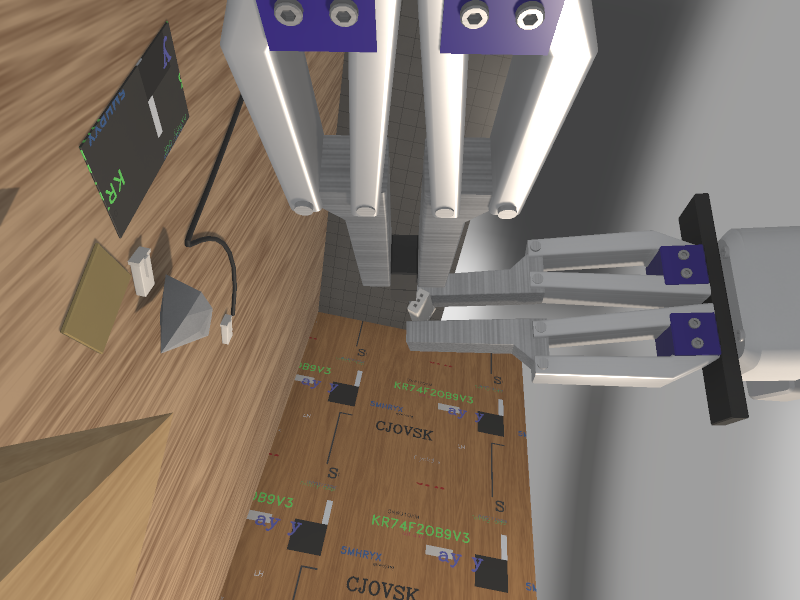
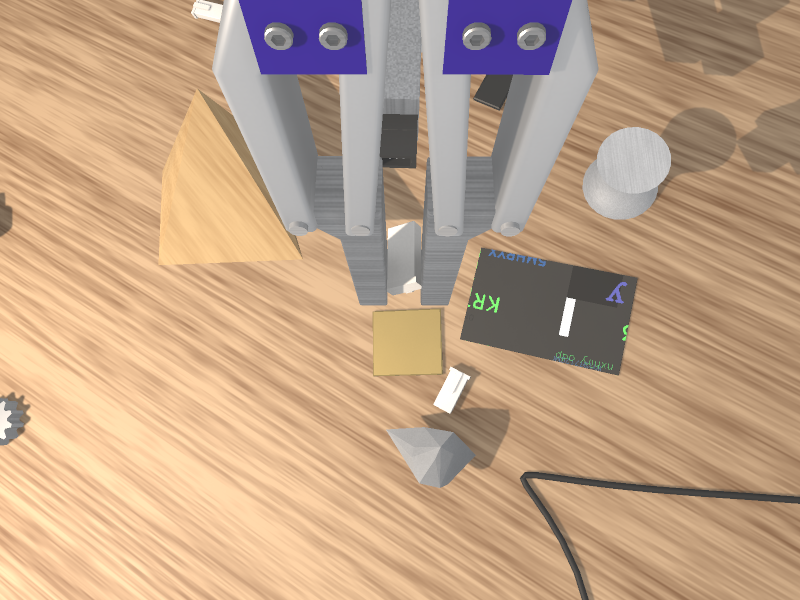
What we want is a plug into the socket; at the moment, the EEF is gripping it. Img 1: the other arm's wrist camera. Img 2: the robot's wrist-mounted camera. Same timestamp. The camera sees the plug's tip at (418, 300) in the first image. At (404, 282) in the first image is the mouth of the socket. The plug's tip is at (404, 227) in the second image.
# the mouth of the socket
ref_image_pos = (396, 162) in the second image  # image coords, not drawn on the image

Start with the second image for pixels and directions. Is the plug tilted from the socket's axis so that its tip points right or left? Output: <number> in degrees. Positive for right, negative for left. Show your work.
Tip at (404, 227)
20 mm back along its center line: (404, 280)
If it were straight, that would be at (402, 283)
The difference has a component of 1.6 px right
At about 3.04 px/mm, that's 1.6 / 3.04 = 0.5 mm
Its tail end leans asin(0.5 / 20) = 1° that way, so its tip points left
Answer: -1

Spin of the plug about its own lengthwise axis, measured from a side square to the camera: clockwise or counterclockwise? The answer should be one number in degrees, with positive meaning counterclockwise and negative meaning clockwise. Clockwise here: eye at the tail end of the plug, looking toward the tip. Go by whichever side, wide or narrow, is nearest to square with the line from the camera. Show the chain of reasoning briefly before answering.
Across its tip, its midline runs from (391, 231) to (417, 223)
Square to the camera, that would run from (388, 227) to (419, 227)
So it's rolled about 31° counterclockwise
Answer: 31

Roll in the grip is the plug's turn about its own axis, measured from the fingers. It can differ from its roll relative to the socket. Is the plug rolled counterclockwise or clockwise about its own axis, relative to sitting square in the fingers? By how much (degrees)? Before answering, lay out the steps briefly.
Across its tip, its midline runs from (391, 231) to (417, 223)
Square in the fingers, that would run from (388, 227) to (419, 227)
So it's rolled about 31° counterclockwise
Answer: counterclockwise, 31 degrees

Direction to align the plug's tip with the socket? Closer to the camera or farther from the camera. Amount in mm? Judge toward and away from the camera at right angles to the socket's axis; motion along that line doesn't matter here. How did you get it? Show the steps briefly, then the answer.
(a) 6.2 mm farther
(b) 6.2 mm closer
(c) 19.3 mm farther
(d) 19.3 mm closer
The second image: tip at (404, 227), socket at (396, 162)
The first image: tip at (418, 300), socket at (404, 282)
Let g be the gap along the axis, d the offset away from the second image's camera, and s the offset to the right in the second image
s ≈ 3.6 mm
In the second image it looks 21.5 mm out along the axis: 0.88 g + 0.48 d = 21.5
In the first image it looks 6.1 mm across the axis (right is positive): -1.0 d - 0.02 s = 6.1
Solving: g = 27.8 mm, d = -6.2 mm
Answer: a

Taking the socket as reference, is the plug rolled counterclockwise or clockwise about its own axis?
counterclockwise

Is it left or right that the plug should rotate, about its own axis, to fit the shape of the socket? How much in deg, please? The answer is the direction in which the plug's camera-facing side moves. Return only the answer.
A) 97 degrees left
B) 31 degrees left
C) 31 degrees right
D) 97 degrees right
C

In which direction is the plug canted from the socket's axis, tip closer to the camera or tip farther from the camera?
farther
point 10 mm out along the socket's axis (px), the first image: (403, 292)
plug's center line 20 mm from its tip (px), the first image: (423, 315)
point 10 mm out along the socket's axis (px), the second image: (395, 187)
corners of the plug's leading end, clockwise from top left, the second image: (387, 228), (414, 220), (421, 226), (394, 234)
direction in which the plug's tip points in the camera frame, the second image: [0.01, -0.92, 0.39]
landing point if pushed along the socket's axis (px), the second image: (406, 153)
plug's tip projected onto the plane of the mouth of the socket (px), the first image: (420, 273)

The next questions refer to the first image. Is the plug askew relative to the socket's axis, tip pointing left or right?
left

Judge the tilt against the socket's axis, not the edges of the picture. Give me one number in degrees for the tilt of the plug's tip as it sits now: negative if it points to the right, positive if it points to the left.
+8°
